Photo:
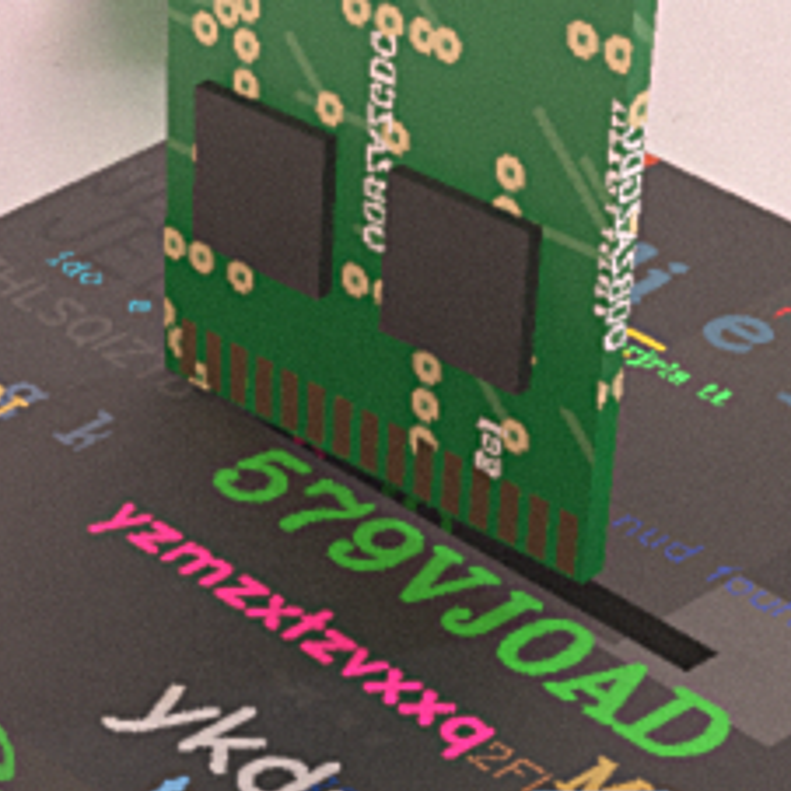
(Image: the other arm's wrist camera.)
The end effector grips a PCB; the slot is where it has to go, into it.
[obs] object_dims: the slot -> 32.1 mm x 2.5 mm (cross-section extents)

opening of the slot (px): (469, 527)
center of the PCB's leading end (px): (372, 467)
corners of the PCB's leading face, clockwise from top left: (163, 369), (184, 359), (603, 574), (581, 586)
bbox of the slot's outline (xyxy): [241, 396, 720, 672]
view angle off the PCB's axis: 58°
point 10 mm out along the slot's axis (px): (488, 370)

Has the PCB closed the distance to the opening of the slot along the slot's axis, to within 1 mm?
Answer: yes
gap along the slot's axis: 1 mm
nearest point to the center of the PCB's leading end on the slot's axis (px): (471, 512)
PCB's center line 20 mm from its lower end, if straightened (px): (404, 143)
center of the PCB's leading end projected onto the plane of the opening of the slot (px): (371, 481)

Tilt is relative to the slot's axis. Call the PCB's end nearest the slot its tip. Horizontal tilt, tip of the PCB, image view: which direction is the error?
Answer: Right

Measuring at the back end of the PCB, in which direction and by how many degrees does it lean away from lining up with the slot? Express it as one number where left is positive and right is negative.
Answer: +2°

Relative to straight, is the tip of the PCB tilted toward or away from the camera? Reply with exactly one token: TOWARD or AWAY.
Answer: TOWARD

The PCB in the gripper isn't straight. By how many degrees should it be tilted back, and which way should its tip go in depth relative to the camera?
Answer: 2°, tip away from the camera

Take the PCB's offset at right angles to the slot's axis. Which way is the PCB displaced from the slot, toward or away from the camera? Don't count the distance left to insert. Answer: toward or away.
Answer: away

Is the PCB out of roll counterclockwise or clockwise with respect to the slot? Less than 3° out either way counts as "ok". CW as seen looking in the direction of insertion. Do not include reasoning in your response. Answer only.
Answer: ok
